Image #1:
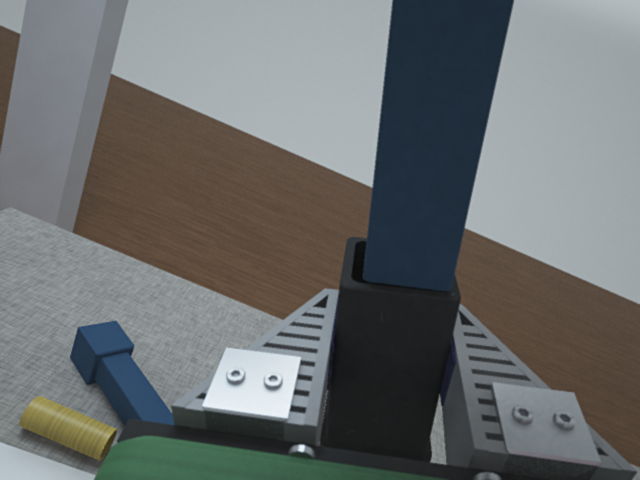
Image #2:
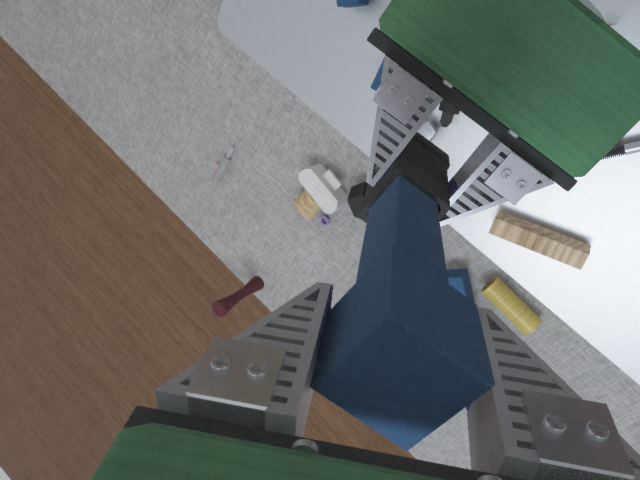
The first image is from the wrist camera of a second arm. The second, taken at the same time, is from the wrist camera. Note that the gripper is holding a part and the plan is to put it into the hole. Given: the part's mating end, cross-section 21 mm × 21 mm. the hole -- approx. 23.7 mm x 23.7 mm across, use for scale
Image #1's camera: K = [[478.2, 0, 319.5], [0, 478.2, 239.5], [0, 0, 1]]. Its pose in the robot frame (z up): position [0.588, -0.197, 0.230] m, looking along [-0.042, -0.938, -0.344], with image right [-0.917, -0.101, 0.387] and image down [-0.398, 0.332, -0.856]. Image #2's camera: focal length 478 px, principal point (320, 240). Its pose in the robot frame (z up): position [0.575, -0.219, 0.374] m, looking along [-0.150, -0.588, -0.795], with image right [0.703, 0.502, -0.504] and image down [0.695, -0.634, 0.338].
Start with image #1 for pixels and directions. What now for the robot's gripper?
Tilt the part's back end 3° farther from the camera, pivoting on its tip. Move the part 2 mm left and 2 mm farther from the camera. Then slide it straight in.
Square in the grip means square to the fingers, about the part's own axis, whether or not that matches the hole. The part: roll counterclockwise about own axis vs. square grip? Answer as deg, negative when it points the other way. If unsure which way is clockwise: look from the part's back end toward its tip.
-31
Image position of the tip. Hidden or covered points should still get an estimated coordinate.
(406, 265)
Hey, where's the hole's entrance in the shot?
(398, 264)
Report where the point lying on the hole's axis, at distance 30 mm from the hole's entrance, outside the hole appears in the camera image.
(415, 151)
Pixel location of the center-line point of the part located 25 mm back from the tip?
(420, 173)
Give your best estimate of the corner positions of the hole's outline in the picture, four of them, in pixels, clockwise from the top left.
(355, 240), (440, 249), (450, 293), (350, 281)
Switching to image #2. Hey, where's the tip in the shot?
(402, 207)
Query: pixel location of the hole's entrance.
(403, 212)
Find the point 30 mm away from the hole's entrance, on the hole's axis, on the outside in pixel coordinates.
(399, 246)
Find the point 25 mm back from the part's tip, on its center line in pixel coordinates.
(401, 232)
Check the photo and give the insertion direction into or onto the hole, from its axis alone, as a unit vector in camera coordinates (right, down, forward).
[0.20, -0.48, 0.86]
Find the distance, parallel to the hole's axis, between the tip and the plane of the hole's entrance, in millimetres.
1 mm
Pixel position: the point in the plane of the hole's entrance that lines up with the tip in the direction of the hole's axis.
(402, 206)
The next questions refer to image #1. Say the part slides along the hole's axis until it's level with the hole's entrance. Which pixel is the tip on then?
(405, 268)
